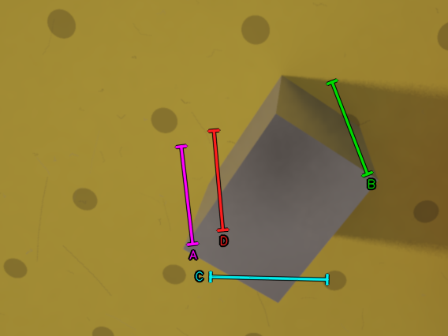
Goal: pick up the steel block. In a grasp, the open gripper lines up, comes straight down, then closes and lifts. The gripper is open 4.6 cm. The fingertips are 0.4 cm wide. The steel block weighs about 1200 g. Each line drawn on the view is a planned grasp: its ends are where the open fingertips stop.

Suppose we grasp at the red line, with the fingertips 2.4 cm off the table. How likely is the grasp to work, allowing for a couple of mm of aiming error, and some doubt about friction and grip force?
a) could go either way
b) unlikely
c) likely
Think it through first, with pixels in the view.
Open fingertips: [213, 130] and [222, 230]
Way in: clear.
The fingers overlap it by 3.5 cm from their tips.
They meet a corner or a slope.
That's too steep for friction to hold.
Answer: b
